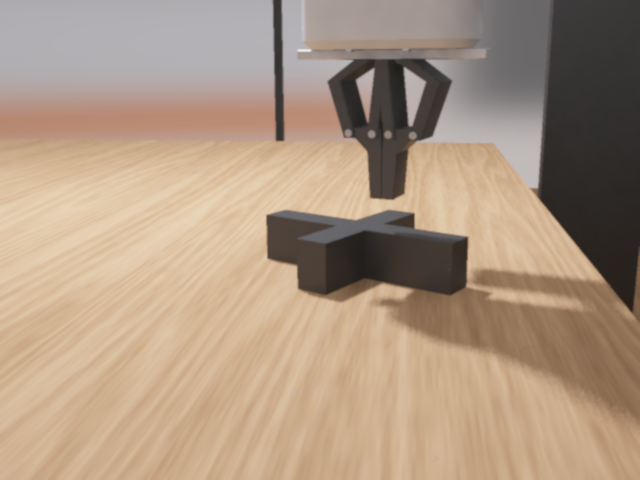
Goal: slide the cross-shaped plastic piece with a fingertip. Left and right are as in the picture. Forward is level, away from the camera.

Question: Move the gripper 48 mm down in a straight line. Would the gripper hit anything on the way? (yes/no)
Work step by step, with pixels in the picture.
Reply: Path of the gripper's tip: (387, 196) to (386, 270)
Height above the table: 56 mm to 8 mm
After 25 mm, a finger hits the cross-shaped plastic piece at (392, 230).
Answer: yes
